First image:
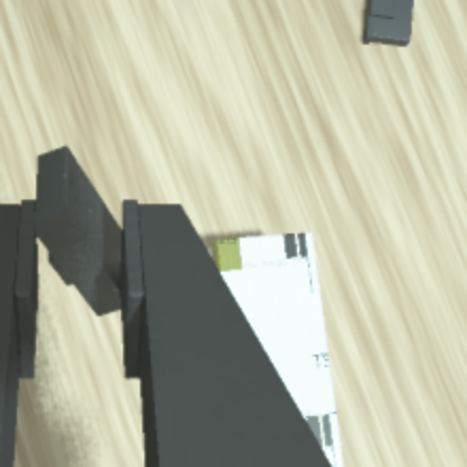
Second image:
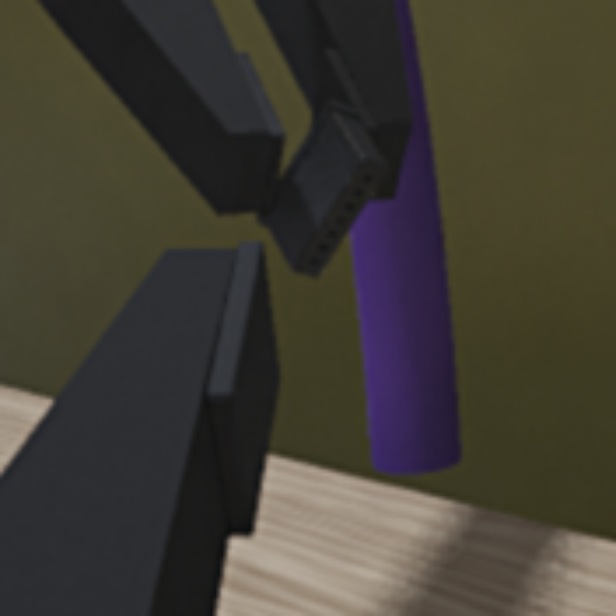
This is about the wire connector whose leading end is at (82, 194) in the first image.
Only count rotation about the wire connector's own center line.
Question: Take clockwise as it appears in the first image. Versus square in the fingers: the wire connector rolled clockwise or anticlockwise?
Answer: anticlockwise
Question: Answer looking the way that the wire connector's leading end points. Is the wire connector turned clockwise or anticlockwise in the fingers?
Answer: anticlockwise
